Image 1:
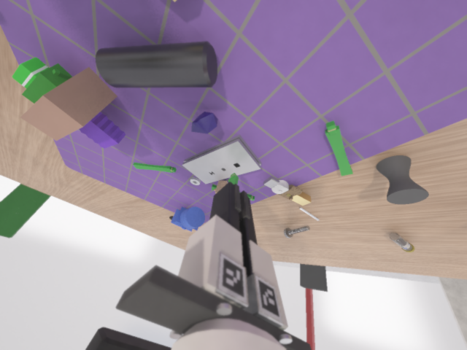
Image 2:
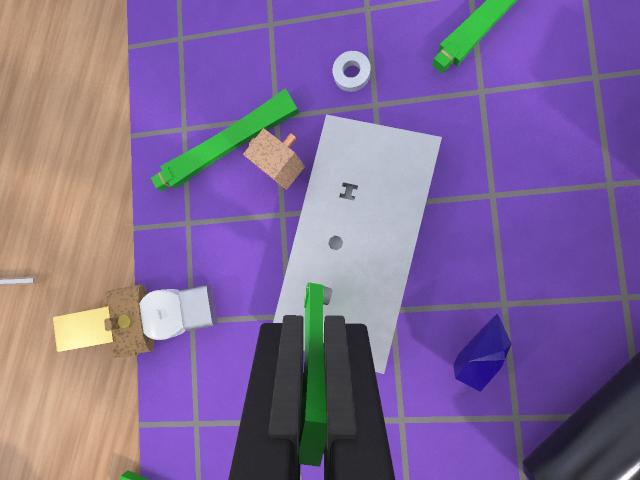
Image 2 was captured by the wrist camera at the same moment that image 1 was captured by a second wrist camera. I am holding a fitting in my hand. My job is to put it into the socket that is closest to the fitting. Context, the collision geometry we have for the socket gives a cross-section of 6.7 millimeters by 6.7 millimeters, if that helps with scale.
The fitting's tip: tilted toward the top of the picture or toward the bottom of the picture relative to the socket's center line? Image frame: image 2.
up
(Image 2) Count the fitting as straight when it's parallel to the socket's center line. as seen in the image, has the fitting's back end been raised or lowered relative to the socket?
it's been lowered.
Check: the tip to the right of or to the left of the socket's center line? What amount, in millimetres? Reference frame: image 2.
1.0 mm left
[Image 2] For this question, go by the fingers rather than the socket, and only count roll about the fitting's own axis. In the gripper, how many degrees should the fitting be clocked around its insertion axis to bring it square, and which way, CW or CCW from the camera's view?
9° CCW
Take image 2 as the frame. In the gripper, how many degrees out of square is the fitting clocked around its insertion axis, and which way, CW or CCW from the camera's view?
9° CW
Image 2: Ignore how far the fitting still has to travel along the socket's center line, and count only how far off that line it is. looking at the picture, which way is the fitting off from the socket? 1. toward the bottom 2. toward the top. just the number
2
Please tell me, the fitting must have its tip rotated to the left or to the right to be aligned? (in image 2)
To the right.
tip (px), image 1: (234, 175)
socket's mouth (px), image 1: (236, 165)
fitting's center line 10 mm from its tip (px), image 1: (233, 180)
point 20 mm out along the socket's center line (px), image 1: (233, 179)
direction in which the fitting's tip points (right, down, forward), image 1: [0.08, -0.55, 0.83]
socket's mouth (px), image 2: (322, 294)
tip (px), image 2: (314, 290)
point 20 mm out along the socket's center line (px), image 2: (314, 298)
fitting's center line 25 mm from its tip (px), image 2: (313, 326)
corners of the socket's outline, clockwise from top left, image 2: (316, 284), (333, 288), (328, 305), (312, 301)
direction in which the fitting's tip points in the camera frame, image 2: [-0.01, -0.30, 0.95]
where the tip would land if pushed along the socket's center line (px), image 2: (319, 289)
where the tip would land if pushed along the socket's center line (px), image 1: (236, 166)
